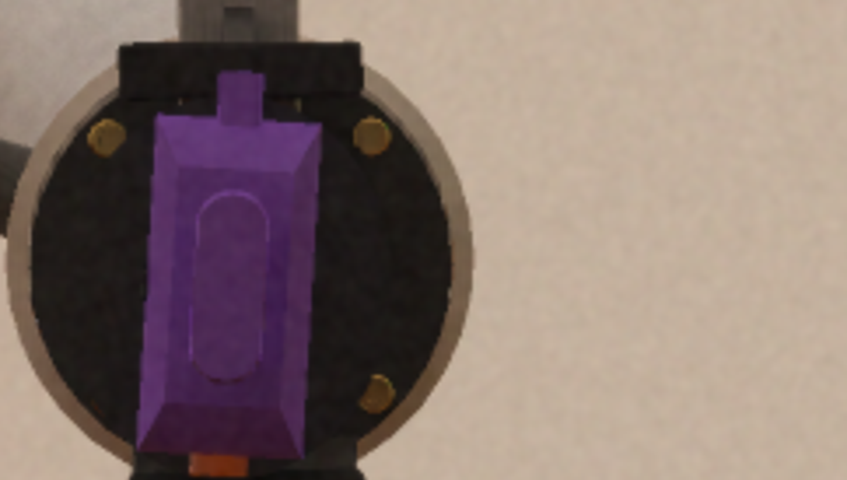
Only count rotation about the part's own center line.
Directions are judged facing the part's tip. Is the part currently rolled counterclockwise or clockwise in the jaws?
clockwise
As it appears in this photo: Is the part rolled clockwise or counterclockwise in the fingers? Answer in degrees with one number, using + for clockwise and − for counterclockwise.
4
